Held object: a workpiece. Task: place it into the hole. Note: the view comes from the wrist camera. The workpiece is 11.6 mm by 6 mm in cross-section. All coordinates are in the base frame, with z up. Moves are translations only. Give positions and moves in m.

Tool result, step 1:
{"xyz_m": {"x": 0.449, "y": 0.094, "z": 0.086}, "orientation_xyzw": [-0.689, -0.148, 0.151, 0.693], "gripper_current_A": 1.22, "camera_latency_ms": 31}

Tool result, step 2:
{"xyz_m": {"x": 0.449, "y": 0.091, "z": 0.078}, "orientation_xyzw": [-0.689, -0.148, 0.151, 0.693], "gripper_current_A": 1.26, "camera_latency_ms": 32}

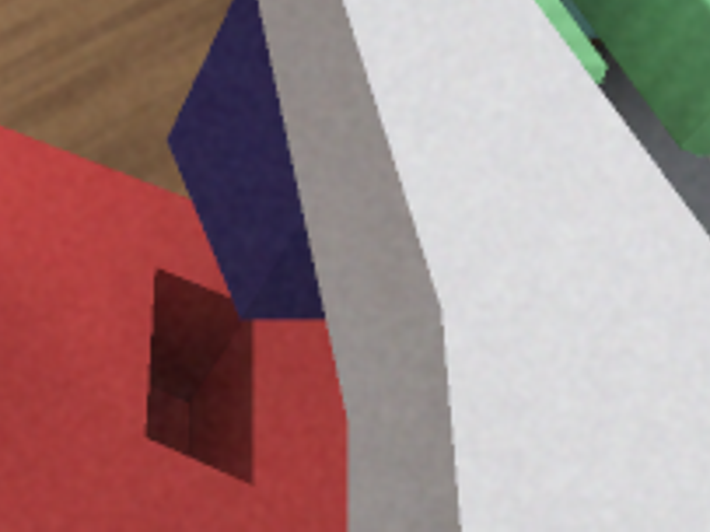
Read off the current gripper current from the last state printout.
1.26 A
